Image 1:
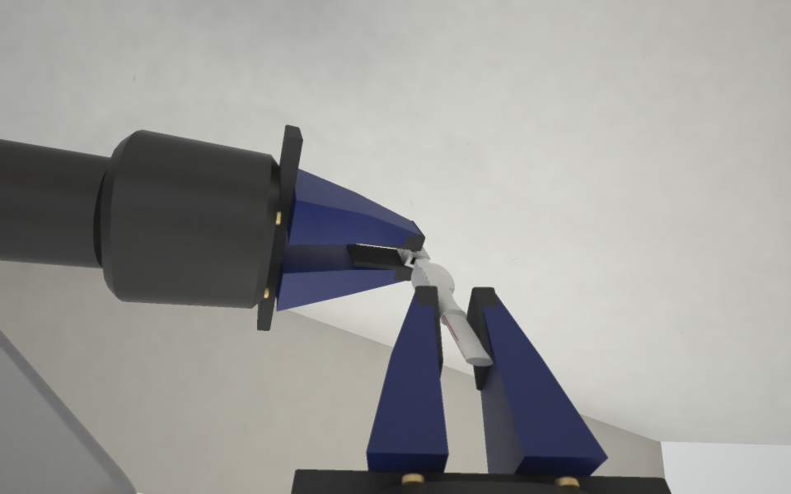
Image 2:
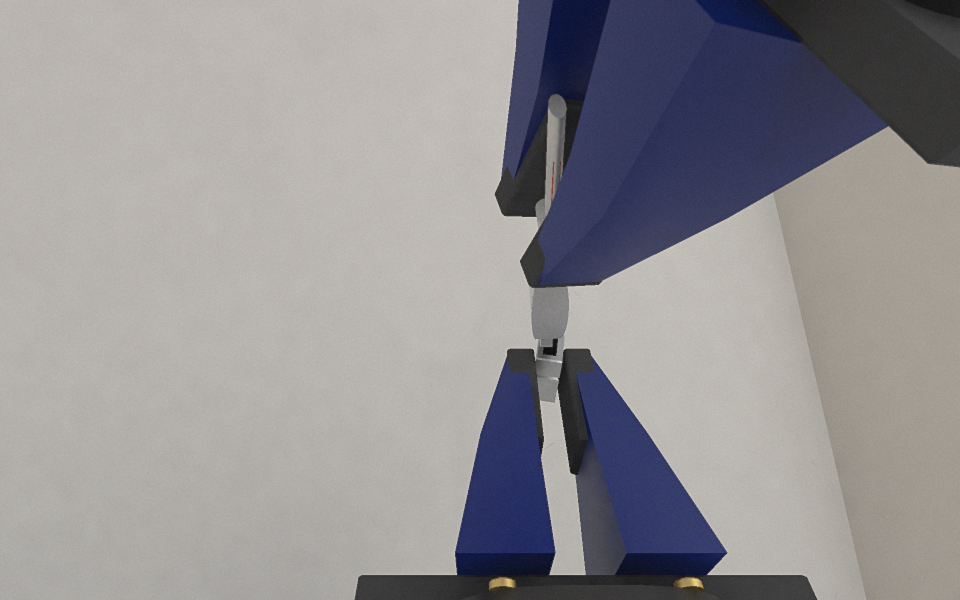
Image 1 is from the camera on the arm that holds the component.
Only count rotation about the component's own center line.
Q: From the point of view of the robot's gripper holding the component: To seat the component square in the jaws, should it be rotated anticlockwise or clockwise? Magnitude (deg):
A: 15° anticlockwise

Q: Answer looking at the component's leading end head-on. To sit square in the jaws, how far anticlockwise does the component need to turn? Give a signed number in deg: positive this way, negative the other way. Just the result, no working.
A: -15

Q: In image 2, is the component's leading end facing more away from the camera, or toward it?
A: away

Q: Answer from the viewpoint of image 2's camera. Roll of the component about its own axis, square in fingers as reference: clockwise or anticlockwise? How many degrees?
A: 15° clockwise
